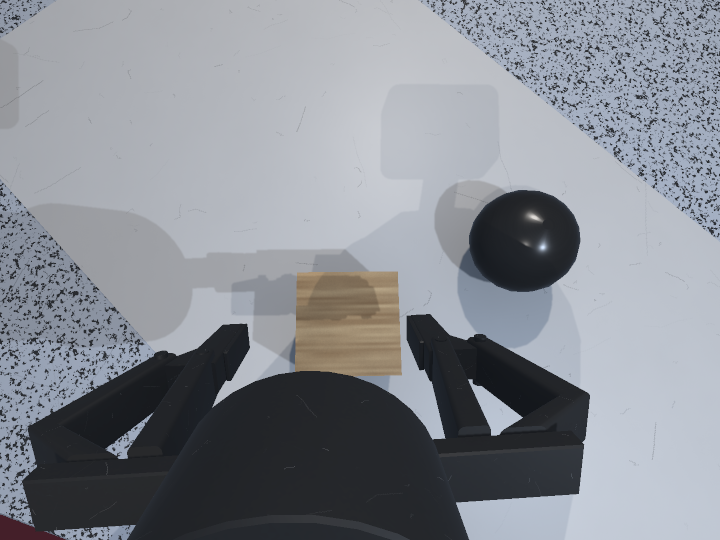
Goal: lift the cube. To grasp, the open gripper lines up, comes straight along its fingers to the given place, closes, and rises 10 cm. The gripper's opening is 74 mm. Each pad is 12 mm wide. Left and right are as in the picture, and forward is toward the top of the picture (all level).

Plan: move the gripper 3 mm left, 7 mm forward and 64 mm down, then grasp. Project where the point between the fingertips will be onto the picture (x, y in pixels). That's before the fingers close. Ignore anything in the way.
(329, 326)

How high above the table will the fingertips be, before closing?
36 mm

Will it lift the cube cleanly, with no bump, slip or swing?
No.

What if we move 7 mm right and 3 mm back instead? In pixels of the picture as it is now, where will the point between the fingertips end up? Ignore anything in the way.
(344, 337)

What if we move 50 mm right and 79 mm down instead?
(409, 337)
